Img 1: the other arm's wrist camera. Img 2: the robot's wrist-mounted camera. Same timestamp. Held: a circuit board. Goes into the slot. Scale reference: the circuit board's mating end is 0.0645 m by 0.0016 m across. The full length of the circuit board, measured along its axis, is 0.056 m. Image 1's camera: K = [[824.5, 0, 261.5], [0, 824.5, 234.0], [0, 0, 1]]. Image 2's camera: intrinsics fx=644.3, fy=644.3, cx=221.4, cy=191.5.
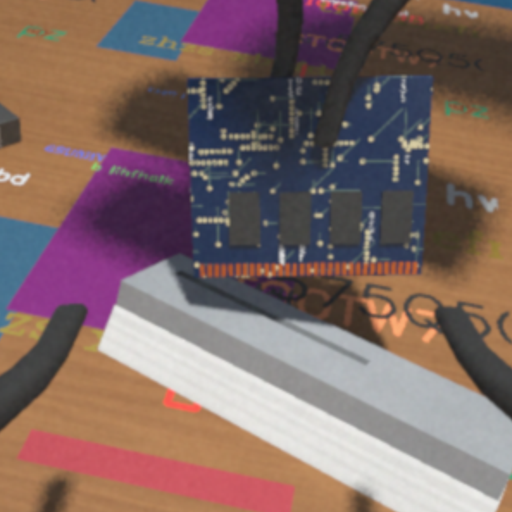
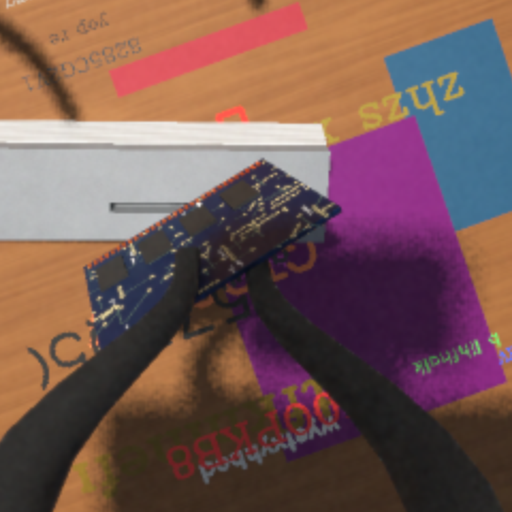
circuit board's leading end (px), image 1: (307, 275)
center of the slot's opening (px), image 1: (268, 315)
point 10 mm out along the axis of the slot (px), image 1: (277, 286)
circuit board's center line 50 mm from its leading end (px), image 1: (310, 99)
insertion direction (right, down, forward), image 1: [-0.25, 0.90, 0.37]
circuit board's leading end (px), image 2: (175, 213)
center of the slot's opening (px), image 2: (207, 208)
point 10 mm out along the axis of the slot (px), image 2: (207, 218)
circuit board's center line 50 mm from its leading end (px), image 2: (218, 273)
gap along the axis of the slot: 19.9 mm
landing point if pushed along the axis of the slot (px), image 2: (178, 193)
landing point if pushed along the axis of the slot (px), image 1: (289, 335)
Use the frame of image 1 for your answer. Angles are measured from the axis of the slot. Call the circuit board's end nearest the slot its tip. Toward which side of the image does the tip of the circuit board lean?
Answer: Right
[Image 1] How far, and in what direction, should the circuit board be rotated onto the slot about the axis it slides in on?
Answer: 28.5 degrees clockwise
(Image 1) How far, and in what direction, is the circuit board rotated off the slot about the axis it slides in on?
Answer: 28.5 degrees counterclockwise
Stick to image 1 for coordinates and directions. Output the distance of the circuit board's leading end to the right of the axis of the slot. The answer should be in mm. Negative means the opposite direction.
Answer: 7.6
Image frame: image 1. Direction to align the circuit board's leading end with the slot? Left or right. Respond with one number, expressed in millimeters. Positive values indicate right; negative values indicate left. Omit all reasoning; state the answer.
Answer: -7.6
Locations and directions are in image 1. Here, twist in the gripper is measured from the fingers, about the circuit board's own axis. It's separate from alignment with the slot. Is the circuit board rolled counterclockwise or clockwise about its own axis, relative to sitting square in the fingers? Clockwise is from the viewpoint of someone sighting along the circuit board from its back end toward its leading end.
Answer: counterclockwise
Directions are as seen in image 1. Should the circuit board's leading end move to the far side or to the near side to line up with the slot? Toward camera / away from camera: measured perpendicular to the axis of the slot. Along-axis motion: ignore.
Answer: far side
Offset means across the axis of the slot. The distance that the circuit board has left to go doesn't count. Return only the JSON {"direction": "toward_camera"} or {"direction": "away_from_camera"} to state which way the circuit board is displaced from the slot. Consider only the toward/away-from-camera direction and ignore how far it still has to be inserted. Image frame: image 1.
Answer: {"direction": "toward_camera"}
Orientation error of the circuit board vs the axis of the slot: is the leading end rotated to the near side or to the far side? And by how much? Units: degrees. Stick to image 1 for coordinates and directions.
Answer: near side, 1.6°
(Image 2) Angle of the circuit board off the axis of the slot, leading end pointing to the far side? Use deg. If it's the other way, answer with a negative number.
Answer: 4.5
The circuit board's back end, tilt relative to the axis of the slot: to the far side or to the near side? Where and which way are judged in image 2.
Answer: near side
